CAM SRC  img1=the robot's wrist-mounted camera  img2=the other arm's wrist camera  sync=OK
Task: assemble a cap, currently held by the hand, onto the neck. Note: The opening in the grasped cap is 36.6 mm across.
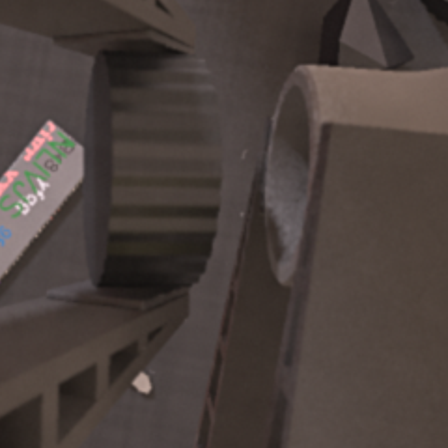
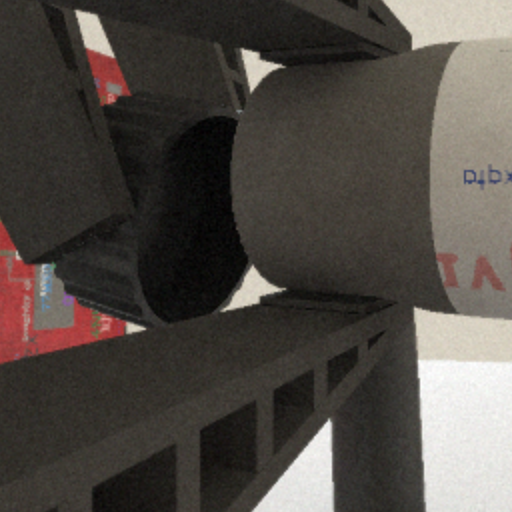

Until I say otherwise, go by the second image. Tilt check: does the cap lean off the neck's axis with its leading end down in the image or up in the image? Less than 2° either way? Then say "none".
down
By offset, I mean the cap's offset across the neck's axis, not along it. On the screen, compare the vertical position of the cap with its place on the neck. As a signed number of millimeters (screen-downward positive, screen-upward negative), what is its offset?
+8 mm
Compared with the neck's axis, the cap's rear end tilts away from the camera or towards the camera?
towards
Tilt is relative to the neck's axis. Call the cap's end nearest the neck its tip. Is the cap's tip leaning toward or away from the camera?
It's leaning away from the camera.
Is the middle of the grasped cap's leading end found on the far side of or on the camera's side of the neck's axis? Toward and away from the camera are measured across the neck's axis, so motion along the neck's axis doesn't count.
camera's side
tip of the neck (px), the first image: (286, 175)
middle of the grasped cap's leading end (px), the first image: (187, 170)
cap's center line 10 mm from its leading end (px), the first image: (131, 169)
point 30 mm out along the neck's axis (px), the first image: (104, 161)
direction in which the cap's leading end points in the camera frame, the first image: [0.98, 0.02, 0.18]
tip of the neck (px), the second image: (291, 177)
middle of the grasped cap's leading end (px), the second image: (208, 221)
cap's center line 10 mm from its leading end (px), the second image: (161, 209)
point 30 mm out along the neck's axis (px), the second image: (147, 177)
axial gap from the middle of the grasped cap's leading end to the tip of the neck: 16 mm
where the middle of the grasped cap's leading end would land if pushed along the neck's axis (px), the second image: (287, 223)
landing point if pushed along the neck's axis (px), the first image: (276, 177)
